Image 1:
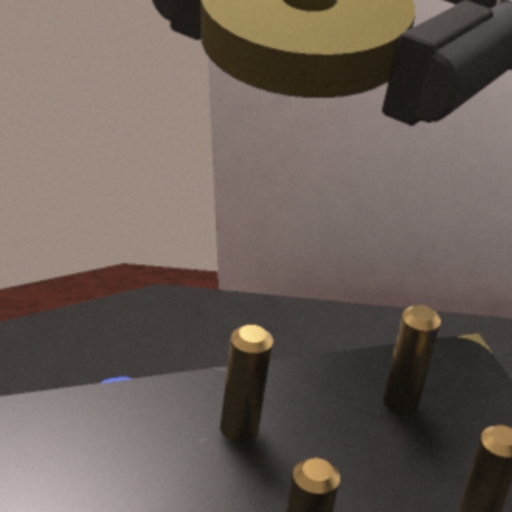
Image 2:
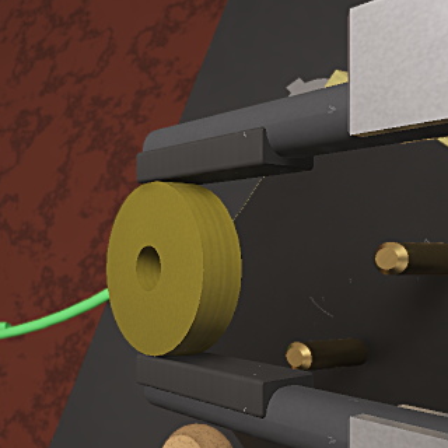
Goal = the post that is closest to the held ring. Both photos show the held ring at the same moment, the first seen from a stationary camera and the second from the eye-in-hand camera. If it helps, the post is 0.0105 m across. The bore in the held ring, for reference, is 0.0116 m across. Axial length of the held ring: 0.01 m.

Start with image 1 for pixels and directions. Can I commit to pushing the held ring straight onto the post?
Not yet. Swing the held ring's tail end 4.1° right and 6.5° away from the camera, pivoting on its leading end. Shift the held ring 2.6 mm left and 1.6 mm away from the camera. Then push it straight on.
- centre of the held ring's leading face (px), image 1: (306, 41)
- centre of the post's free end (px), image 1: (252, 333)
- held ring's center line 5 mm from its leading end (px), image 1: (307, 20)
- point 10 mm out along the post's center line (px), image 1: (257, 302)
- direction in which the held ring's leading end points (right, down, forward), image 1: [-0.12, 0.75, 0.65]
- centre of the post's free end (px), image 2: (386, 258)
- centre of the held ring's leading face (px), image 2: (182, 268)
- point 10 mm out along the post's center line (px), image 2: (365, 258)
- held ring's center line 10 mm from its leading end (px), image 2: (148, 268)
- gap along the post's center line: 81.2 mm
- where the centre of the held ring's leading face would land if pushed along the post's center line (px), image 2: (385, 268)
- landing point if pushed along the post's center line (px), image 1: (262, 338)

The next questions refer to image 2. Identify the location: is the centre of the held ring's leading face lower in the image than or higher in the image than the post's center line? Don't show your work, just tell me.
lower

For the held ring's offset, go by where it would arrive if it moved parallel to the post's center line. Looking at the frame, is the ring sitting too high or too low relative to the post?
Too low
